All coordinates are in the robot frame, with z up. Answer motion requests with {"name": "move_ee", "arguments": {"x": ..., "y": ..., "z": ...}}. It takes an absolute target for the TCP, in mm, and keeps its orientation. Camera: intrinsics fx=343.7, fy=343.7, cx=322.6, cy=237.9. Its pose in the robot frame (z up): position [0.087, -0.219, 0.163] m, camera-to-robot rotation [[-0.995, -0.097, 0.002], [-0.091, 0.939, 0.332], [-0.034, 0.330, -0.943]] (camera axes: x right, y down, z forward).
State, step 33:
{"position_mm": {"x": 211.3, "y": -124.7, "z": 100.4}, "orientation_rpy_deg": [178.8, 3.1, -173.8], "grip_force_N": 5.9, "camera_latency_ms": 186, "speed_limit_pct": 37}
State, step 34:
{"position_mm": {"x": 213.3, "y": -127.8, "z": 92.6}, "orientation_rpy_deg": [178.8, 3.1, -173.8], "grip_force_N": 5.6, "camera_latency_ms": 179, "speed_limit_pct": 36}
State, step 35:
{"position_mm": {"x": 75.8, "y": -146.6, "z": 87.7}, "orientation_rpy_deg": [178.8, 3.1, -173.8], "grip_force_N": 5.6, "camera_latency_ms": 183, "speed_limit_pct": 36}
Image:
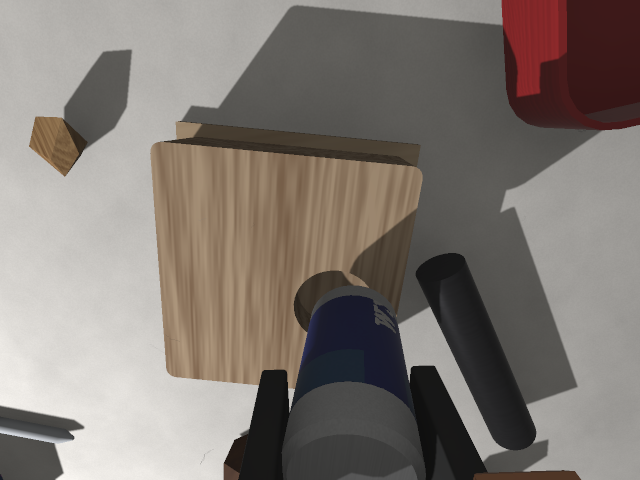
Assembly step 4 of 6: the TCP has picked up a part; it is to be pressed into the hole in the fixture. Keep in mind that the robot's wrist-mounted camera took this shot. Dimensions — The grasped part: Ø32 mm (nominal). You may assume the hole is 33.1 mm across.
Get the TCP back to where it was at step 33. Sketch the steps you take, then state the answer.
Now at {"x": 75.8, "y": -146.6, "z": 87.7}
Move by {"x": 135.5, "y": 21.9, "z": 12.7}
x: 75.8 + 135.5 = 211.3
y: -146.6 + 21.9 = -124.7
z: 87.7 + 12.7 = 100.4
Answer: {"name": "move_ee", "arguments": {"x": 211.3, "y": -124.7, "z": 100.4}}
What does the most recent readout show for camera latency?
183 ms
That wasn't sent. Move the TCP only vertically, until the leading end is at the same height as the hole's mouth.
{"name": "move_ee", "arguments": {"x": 75.8, "y": -146.6, "z": 78.0}}
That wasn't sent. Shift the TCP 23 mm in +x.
{"name": "move_ee", "arguments": {"x": 98.8, "y": -146.6, "z": 87.7}}
